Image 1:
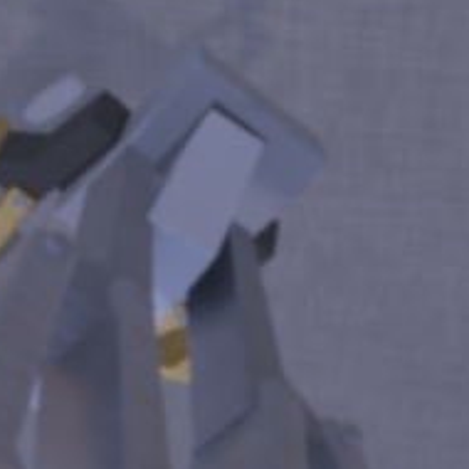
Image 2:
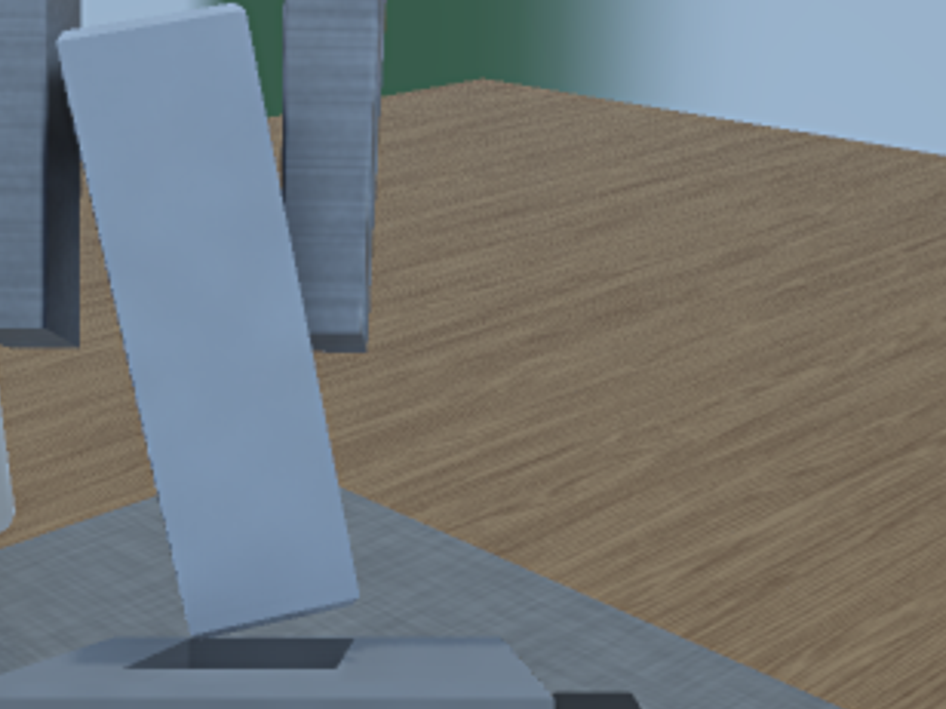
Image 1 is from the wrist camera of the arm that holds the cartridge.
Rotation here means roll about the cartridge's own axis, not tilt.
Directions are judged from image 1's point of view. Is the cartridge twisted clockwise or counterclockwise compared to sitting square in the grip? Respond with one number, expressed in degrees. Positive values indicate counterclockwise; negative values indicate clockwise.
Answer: +11
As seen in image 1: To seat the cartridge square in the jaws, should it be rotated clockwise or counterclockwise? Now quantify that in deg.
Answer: 11 deg clockwise
